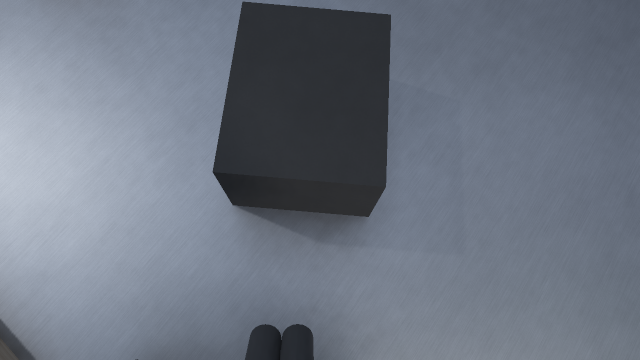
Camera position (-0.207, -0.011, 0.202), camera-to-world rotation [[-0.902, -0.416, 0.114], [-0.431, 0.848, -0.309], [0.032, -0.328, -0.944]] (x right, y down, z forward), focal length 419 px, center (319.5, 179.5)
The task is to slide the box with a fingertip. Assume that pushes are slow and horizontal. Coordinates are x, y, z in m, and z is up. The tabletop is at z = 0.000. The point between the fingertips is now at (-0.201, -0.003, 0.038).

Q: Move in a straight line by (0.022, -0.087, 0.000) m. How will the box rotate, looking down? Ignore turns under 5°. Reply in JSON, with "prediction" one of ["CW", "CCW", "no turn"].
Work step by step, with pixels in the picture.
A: The push goes from (282, 340) to (327, 124).
In the picture, it goes mostly up.
The center of mass is at (308, 114). Projected to the push's height, it's at (308, 99).
The push's line passes right of the center of mass.
Pushing up, right of the center of mass, turns it counterclockwise.
Answer: {"prediction": "CCW"}
